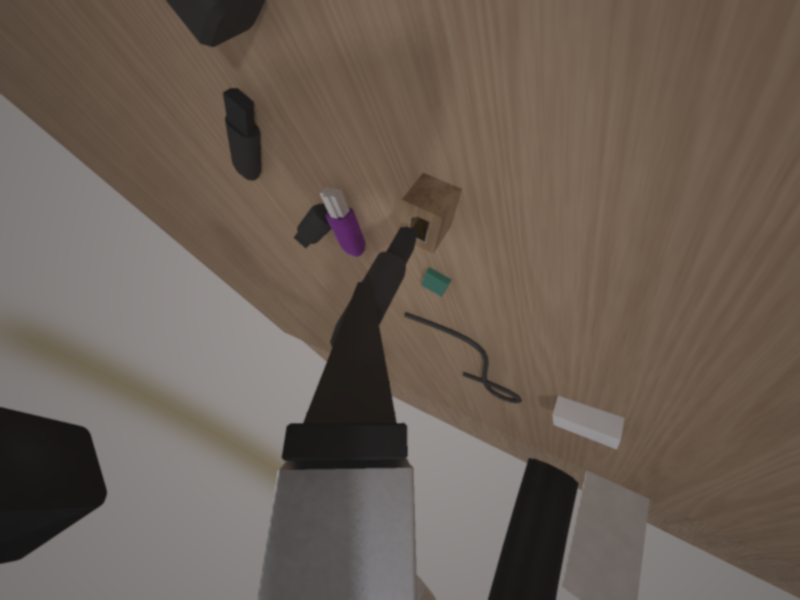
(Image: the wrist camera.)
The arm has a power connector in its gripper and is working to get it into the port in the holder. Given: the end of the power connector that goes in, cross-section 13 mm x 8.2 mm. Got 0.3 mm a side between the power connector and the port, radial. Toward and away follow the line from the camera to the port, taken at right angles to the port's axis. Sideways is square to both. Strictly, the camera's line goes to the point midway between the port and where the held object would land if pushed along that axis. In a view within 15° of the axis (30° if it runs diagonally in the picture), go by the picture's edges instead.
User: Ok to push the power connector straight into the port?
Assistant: No. Swing the power connector's back end 5.4° left and 3.1° away from the camera, pivoting on its tip. Shift the power connector 2 mm right and 1 mm towards the camera. Then push it straight in.
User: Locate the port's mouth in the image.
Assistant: (418, 228)
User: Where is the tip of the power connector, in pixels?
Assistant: (407, 236)
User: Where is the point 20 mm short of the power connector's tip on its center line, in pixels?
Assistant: (389, 269)
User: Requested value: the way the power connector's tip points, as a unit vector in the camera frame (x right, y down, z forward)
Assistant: [0.40, -0.79, 0.46]
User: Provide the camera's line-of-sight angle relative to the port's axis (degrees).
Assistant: 51.4
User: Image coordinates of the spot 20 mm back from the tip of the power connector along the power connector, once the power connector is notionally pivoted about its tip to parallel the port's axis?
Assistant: (385, 268)
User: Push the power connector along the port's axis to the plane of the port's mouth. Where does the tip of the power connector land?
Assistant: (414, 228)
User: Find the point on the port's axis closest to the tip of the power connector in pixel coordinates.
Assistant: (412, 237)
